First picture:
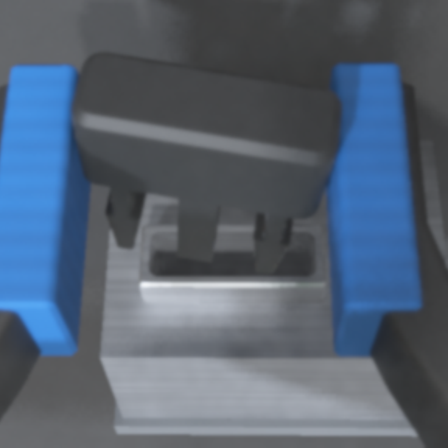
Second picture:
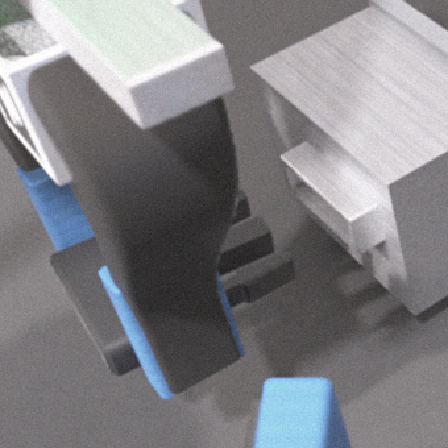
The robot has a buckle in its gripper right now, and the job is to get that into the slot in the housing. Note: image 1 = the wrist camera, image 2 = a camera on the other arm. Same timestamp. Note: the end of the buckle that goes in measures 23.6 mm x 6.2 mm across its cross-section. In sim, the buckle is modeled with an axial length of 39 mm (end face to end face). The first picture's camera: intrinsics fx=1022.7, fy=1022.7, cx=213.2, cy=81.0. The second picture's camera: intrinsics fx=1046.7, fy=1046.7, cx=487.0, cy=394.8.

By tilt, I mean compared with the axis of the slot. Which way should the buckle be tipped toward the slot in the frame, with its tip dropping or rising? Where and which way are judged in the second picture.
rising

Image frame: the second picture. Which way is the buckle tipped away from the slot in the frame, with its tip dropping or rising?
dropping

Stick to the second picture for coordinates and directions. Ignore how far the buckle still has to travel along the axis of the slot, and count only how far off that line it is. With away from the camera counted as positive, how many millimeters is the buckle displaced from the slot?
-5.9 mm
